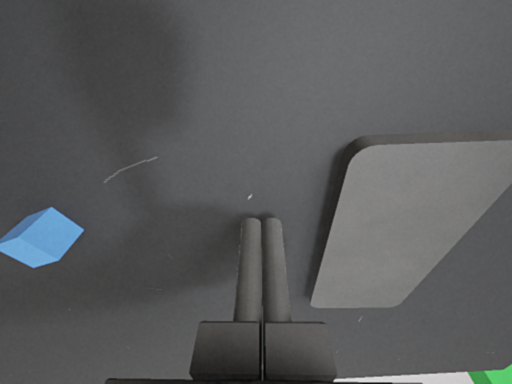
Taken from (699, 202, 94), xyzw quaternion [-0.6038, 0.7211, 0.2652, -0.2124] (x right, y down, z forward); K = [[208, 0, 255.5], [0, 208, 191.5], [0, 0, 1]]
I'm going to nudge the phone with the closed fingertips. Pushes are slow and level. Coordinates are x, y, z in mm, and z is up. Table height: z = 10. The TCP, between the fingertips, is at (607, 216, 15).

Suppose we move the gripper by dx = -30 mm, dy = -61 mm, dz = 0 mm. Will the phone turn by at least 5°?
No.

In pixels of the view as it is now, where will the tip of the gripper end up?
(364, 248)

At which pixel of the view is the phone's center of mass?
(379, 250)

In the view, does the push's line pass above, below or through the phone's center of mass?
Through it
